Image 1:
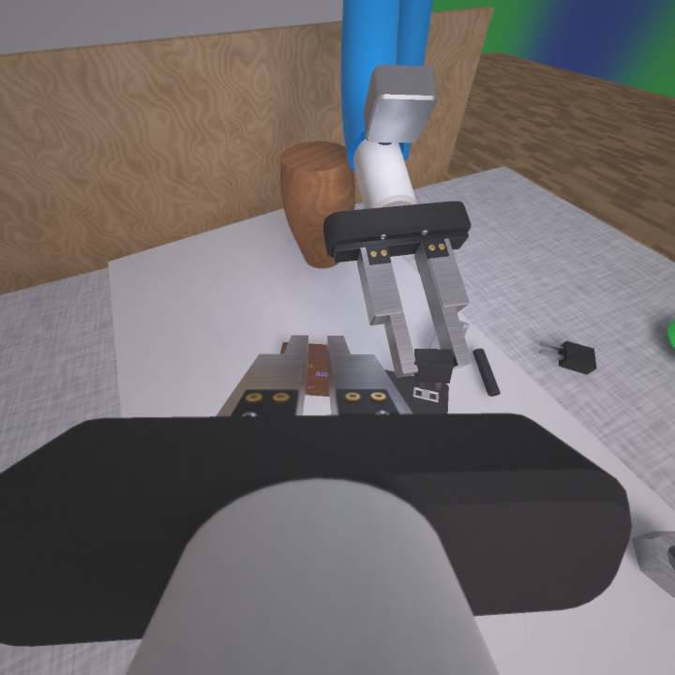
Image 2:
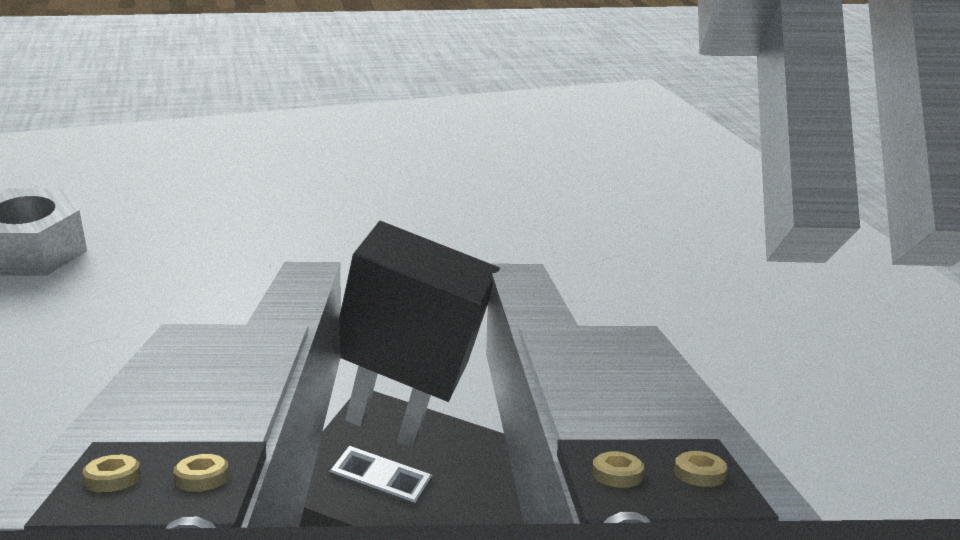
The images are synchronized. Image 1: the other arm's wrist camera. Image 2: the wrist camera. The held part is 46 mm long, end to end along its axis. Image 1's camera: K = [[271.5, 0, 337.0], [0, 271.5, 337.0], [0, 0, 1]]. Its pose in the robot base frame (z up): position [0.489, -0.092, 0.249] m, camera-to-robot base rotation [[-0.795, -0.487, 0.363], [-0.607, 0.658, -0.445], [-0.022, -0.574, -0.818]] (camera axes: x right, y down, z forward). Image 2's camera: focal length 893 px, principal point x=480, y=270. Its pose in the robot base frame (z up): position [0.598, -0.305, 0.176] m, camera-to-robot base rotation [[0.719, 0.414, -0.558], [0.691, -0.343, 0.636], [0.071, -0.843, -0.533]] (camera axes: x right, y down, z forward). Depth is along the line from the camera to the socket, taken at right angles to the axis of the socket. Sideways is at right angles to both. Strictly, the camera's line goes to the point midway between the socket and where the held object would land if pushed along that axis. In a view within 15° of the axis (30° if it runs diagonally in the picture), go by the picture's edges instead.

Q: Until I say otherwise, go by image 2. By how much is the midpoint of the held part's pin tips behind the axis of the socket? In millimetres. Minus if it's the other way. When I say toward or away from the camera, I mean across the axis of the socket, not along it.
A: 0.0

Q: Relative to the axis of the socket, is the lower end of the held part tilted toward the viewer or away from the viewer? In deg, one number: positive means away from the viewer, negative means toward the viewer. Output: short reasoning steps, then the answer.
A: If it were straight, the held part would be seen about 47° from end-on
It's seen about 43° from end-on
Its upper end leans 47 - 43 = 4° toward the viewer, so its lower end points away from the viewer
Answer: 4

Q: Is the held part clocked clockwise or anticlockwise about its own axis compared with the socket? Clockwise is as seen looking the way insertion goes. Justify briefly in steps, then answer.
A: Across its lower end, its midline runs from x=348, y=414 to x=415, y=442
Matched to the socket, that would run from x=350, y=412 to x=413, y=444
So it's rolled about 6° anticlockwise
Answer: anticlockwise

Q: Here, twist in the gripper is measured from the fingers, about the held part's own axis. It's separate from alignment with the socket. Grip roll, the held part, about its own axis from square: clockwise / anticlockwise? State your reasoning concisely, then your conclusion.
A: Across its lower end, its midline runs from x=348, y=414 to x=415, y=442
Square in the fingers, that would run from x=345, y=423 to x=417, y=433
So it's rolled about 20° clockwise
Answer: clockwise

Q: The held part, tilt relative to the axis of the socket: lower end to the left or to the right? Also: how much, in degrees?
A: 10 degrees left

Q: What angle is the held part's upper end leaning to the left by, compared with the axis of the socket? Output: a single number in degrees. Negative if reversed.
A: -10
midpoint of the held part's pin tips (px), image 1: x=429, y=387
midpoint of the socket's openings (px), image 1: x=426, y=394
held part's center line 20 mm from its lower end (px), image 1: x=431, y=375
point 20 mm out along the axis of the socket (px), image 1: x=432, y=383
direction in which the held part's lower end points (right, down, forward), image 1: [0.21, 0.60, 0.77]
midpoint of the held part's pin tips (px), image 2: x=381, y=428
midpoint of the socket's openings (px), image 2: x=380, y=471
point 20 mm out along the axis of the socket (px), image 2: x=382, y=403
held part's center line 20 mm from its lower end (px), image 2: x=400, y=361
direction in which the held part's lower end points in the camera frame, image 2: [-0.25, 0.78, 0.58]
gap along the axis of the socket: 12.9 mm
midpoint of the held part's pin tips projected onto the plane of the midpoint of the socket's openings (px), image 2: x=380, y=471
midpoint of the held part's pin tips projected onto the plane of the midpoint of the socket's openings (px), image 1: x=426, y=394
